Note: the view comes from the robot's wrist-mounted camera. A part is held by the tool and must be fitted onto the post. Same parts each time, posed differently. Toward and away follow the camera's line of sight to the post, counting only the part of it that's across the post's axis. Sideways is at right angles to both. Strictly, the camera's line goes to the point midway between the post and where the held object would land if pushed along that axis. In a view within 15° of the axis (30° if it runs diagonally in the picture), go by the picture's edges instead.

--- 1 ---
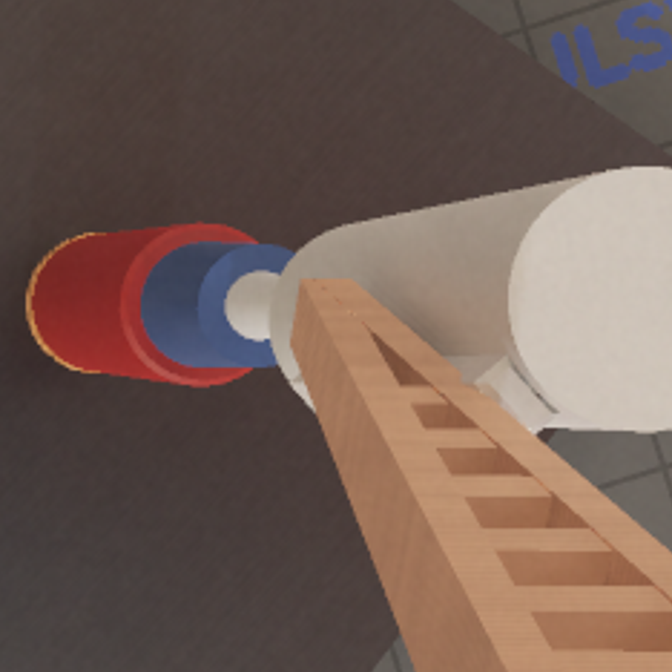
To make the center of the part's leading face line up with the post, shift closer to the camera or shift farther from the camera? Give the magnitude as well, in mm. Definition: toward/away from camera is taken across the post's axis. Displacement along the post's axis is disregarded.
Closer, 1.1 mm
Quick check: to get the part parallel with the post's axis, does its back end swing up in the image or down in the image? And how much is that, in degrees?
Down, 2 deg
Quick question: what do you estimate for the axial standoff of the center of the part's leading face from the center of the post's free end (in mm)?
11.5 mm

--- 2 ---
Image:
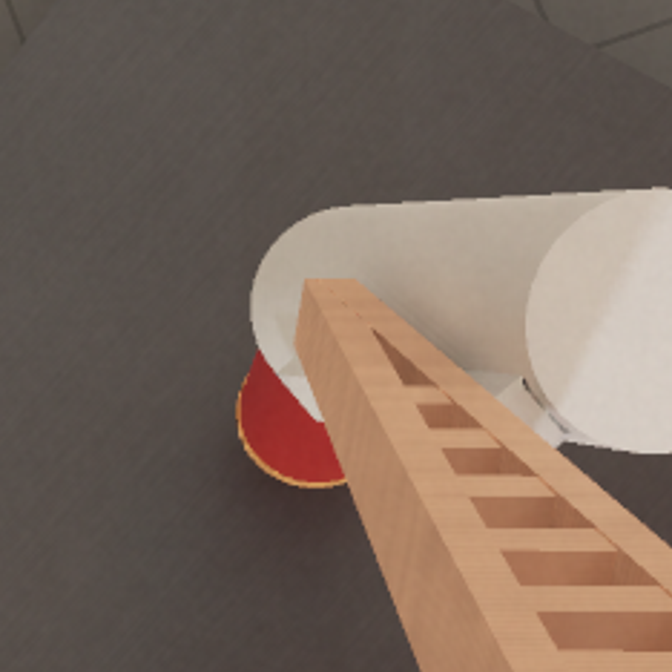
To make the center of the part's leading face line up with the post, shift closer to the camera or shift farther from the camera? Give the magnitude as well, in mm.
Farther, 6.9 mm
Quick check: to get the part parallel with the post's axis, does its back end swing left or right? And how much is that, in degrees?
Left, 20 deg
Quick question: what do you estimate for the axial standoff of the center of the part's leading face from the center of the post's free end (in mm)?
4.4 mm

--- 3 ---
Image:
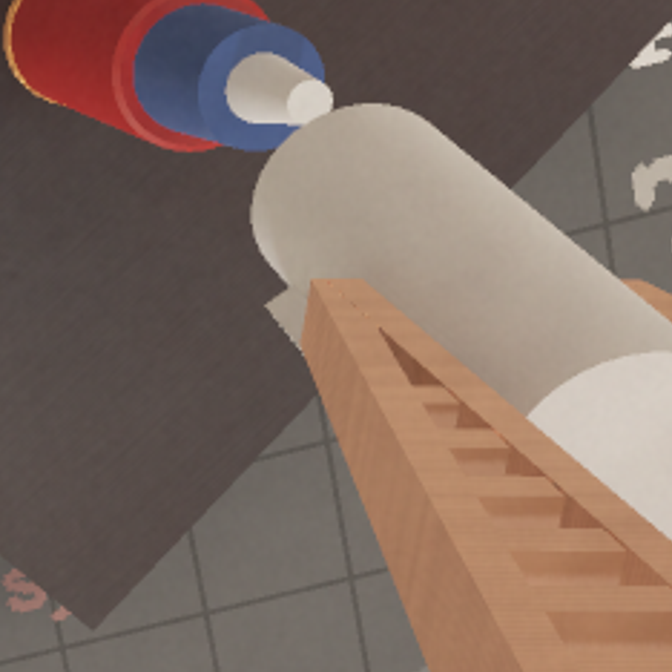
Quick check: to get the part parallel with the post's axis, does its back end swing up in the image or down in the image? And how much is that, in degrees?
Up, 11 deg
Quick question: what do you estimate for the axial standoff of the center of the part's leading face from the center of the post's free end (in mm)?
11.4 mm
